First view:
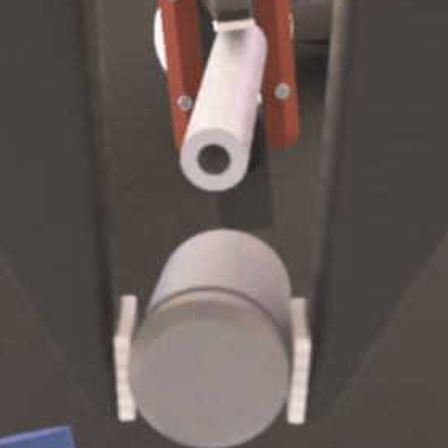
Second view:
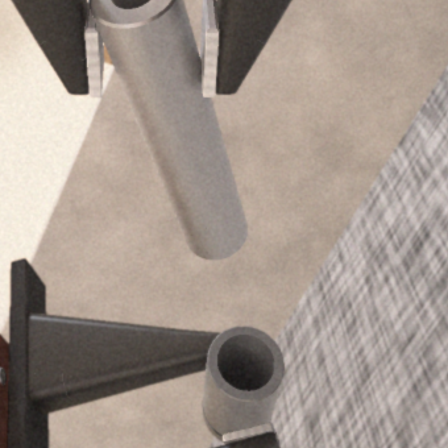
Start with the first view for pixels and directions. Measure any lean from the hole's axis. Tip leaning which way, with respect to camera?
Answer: Away from the camera.
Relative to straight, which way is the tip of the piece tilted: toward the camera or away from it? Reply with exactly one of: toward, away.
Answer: away
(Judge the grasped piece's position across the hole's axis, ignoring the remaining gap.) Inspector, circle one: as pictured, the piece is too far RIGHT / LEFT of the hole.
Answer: Left
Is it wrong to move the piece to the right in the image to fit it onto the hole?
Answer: No
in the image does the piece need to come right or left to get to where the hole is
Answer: right
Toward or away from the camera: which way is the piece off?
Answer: Toward the camera
